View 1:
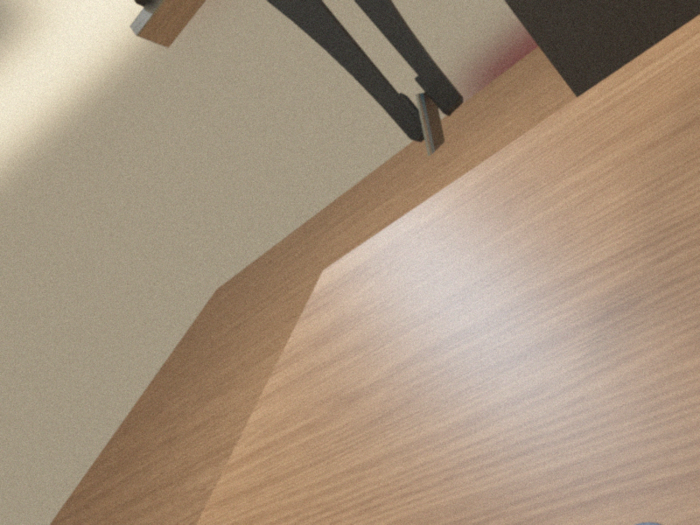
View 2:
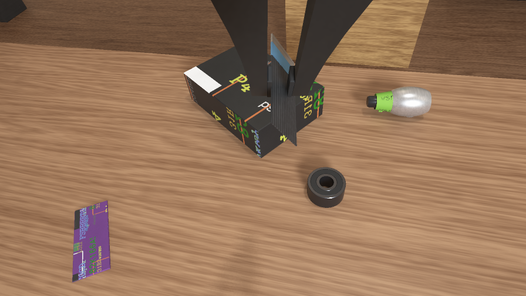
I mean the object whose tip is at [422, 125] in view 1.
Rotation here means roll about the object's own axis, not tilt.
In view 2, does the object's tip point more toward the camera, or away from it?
Away
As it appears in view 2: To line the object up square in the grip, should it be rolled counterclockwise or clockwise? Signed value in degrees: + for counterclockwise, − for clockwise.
-30.9
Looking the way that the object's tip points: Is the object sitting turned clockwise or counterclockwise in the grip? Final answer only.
Counterclockwise
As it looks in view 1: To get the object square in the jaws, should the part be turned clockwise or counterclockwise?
Counterclockwise
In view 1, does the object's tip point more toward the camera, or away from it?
Toward
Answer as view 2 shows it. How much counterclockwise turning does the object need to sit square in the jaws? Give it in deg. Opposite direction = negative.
-30.9
